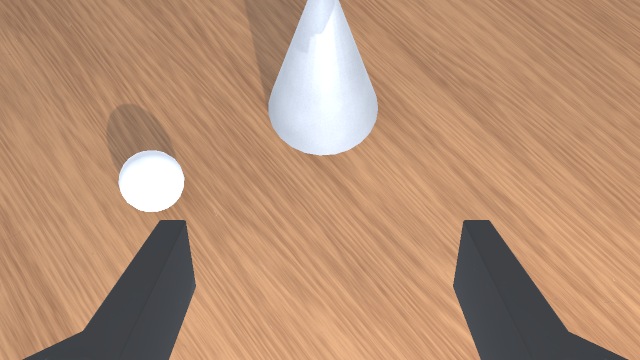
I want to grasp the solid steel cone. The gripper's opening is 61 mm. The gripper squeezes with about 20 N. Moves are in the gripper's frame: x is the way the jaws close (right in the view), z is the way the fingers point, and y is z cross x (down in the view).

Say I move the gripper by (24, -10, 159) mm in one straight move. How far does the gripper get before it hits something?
About 130 mm

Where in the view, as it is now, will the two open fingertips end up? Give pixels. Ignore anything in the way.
(310, 58) and (427, 58)

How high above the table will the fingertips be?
29 mm

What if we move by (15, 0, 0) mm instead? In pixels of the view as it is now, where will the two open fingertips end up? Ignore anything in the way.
(255, 253) and (522, 253)

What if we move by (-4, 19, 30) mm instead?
(211, 247) and (411, 247)
